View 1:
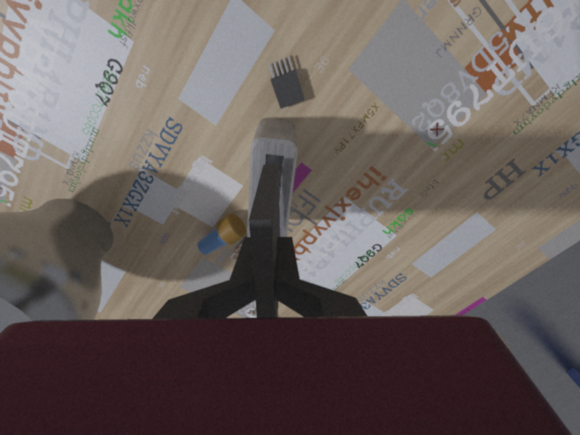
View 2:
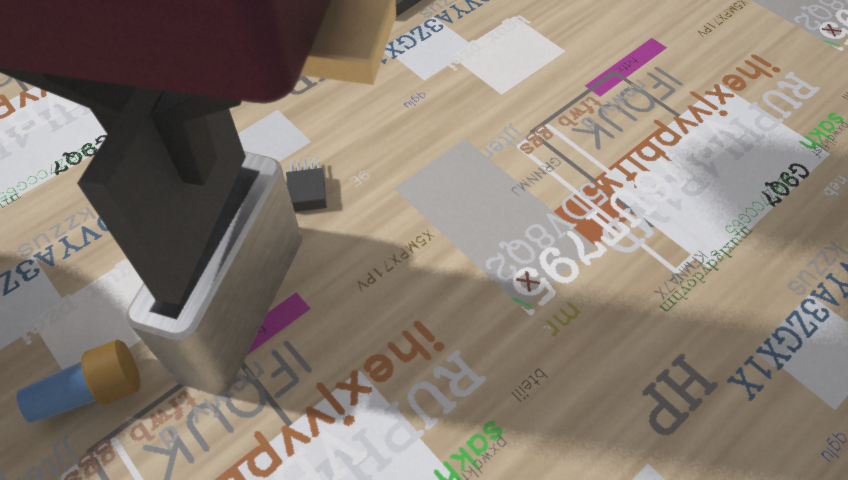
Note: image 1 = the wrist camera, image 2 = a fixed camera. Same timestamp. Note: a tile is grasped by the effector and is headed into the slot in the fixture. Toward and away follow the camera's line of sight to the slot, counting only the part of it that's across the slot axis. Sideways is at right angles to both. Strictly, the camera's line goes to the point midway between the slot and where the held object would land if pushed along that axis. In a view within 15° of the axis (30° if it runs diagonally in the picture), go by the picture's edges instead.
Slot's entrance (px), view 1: (270, 207)
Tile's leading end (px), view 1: (272, 217)
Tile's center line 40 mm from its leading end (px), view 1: (266, 272)
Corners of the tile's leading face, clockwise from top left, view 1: (263, 164), (278, 164), (280, 260), (268, 260)
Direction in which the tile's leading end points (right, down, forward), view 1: [0.00, -0.49, 0.87]
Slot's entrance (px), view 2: (208, 236)
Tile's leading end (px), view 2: (204, 223)
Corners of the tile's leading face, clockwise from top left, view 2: (225, 154), (246, 157), (178, 304), (155, 300)
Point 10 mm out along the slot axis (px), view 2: (198, 216)
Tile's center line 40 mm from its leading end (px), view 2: (156, 123)
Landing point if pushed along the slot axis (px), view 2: (211, 239)
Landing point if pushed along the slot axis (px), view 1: (273, 208)
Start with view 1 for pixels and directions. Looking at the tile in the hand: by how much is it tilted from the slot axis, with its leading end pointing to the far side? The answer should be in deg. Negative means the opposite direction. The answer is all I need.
2
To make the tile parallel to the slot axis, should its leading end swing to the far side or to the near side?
Near side
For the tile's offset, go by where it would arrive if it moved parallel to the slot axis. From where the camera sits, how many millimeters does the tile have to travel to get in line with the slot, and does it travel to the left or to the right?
1.4 mm, to the left
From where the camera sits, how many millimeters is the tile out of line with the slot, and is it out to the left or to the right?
1.4 mm, to the right
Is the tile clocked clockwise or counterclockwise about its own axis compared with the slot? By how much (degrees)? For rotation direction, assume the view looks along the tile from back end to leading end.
Counterclockwise, 6°
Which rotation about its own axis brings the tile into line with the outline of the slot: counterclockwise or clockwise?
Clockwise
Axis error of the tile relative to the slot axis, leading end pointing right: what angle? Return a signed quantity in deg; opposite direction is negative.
1
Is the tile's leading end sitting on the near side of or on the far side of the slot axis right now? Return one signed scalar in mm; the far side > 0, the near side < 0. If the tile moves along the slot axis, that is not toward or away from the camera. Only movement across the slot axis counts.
0.7
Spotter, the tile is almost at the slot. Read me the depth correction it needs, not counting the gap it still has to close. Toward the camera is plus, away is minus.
+0.7 mm
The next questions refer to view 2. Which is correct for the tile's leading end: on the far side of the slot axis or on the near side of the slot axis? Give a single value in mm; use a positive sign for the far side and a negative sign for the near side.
-1.5
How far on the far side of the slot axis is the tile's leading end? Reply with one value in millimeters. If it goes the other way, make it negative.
-1.5
